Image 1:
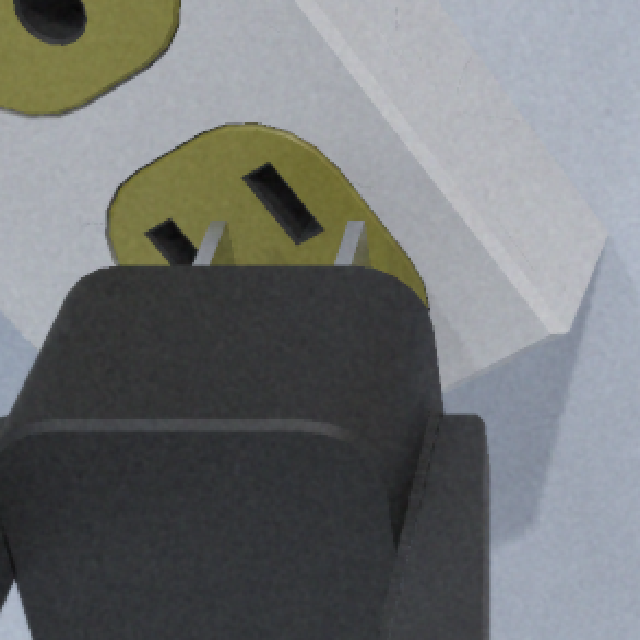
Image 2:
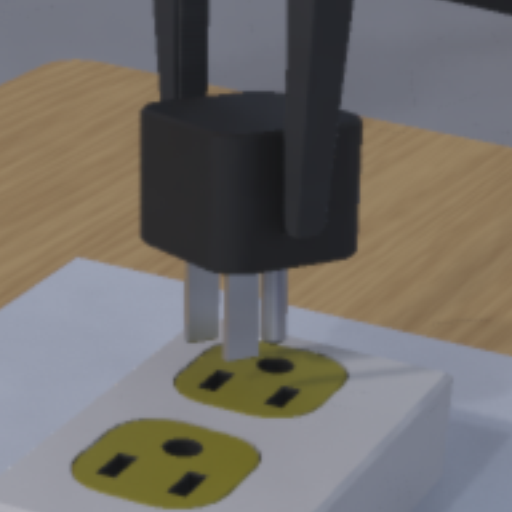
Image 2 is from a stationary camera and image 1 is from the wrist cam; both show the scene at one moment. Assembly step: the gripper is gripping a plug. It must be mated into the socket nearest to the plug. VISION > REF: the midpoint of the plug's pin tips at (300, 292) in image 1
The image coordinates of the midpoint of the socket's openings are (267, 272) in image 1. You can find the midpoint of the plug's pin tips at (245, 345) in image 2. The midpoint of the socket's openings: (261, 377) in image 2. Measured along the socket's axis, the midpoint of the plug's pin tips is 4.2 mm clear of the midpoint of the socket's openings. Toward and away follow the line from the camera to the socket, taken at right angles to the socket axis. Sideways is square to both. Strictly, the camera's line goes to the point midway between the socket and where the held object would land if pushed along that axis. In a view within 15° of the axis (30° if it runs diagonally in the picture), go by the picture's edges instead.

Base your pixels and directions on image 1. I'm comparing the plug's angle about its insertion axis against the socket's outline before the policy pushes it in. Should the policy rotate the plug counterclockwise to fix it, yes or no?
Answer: Yes.
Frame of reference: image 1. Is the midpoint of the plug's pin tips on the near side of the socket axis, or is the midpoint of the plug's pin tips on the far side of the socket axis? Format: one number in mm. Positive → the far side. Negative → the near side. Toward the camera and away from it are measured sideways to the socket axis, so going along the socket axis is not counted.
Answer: -3.2
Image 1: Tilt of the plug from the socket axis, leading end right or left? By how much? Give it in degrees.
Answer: Left, 7°
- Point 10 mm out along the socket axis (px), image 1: (232, 327)
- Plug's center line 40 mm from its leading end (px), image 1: (208, 568)
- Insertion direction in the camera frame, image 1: [0.12, -0.56, 0.82]
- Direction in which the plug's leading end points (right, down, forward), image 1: [0.00, -0.60, 0.80]
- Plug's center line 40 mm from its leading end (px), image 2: (250, 114)
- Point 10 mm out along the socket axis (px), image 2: (265, 324)
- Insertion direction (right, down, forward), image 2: [-0.03, 0.84, 0.53]
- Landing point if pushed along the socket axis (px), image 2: (243, 368)
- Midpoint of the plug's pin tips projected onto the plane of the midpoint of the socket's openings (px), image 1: (314, 270)
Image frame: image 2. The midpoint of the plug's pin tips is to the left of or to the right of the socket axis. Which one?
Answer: Left
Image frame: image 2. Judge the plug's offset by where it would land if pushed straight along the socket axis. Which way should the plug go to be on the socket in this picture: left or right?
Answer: right
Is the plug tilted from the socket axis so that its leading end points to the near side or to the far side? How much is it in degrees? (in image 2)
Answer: Near side, 7°
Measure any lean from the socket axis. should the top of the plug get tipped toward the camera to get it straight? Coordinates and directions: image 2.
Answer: yes
